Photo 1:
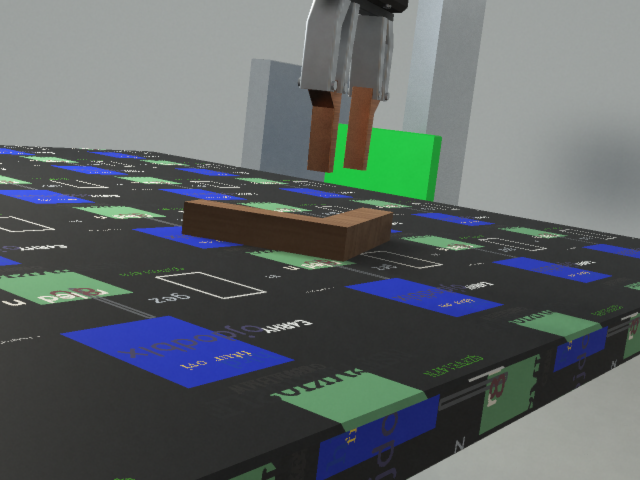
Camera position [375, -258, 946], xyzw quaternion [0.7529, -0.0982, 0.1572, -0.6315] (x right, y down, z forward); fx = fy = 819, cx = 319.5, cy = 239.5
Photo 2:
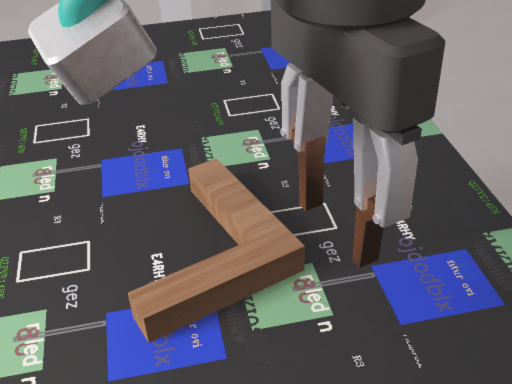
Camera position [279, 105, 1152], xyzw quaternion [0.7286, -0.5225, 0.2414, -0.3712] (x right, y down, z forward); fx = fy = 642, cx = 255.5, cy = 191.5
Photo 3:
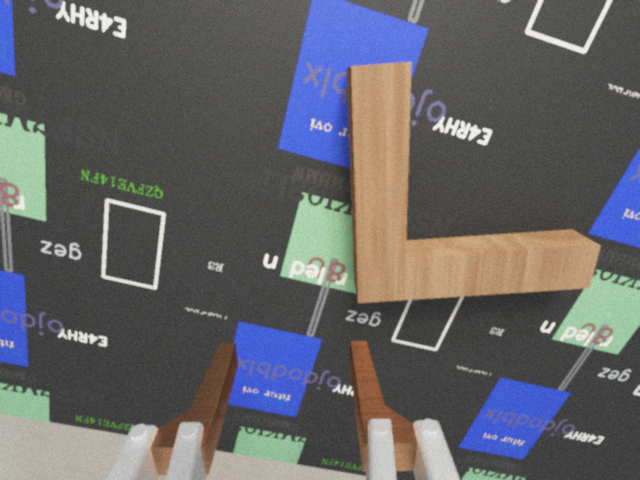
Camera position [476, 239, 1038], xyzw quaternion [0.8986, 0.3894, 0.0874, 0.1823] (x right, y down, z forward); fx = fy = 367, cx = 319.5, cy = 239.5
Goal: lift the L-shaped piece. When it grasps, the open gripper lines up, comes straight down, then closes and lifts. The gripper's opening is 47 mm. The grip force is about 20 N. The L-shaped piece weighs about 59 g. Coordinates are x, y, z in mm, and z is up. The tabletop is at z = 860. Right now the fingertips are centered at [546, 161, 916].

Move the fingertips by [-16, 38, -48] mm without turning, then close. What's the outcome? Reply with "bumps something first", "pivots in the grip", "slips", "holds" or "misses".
bumps something first
